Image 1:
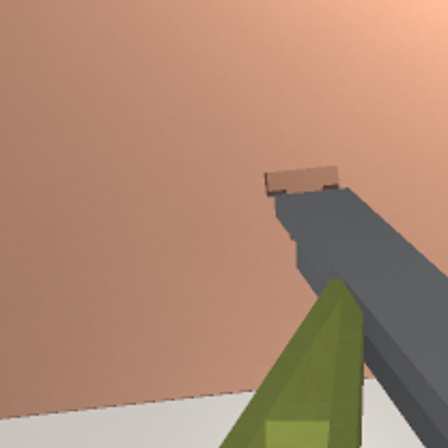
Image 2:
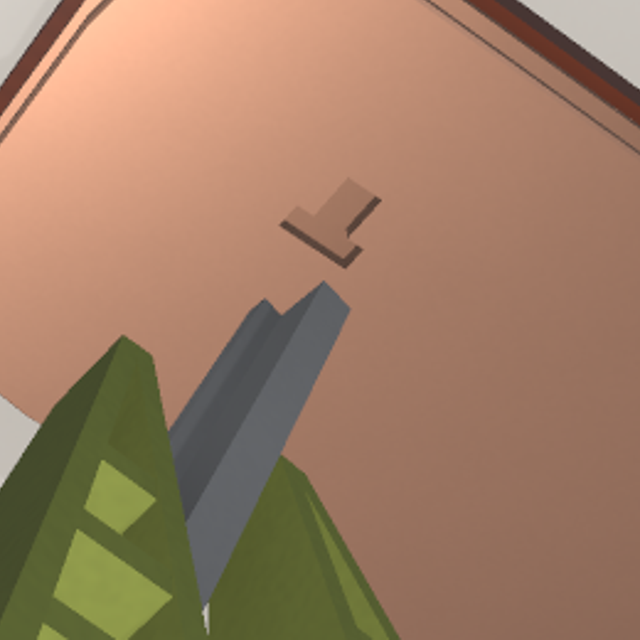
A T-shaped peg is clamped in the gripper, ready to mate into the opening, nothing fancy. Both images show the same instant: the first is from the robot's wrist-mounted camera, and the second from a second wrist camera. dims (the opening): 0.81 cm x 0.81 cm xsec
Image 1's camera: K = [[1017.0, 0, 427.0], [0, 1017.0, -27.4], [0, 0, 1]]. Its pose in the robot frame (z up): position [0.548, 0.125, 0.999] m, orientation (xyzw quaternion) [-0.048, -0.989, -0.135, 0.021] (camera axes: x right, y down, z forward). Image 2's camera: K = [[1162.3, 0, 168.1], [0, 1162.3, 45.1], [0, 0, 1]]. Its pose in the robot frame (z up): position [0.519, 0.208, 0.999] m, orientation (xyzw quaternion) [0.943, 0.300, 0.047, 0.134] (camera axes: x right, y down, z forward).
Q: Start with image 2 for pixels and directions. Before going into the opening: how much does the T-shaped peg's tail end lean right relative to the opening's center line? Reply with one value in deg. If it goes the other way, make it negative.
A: -16
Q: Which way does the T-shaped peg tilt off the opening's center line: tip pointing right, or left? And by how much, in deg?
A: 16° right
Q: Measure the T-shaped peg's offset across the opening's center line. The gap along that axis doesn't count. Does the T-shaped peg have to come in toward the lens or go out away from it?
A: in
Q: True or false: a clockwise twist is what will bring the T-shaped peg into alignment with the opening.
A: False
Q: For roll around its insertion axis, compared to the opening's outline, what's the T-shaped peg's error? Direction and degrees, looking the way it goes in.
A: Clockwise 6°
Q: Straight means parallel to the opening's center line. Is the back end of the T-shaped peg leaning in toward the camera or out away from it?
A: toward
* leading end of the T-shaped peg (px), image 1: [312, 228]
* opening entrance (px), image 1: [304, 203]
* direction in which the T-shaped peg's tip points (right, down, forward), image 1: [-0.35, -0.06, 0.93]
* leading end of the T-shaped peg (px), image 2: [307, 318]
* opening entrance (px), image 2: [338, 218]
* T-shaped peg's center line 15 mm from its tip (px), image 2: [258, 407]
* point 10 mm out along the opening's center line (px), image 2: [347, 276]
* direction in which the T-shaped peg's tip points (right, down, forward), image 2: [0.35, -0.21, 0.91]
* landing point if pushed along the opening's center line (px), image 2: [299, 228]
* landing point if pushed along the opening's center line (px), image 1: [321, 175]
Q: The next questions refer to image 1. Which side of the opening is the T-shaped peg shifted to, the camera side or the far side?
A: The camera side, 4 mm.
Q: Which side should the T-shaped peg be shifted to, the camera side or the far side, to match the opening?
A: The far side, 4 mm.
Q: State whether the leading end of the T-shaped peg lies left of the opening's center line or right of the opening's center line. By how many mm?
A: 1 mm right
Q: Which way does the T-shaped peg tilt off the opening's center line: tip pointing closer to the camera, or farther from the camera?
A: farther
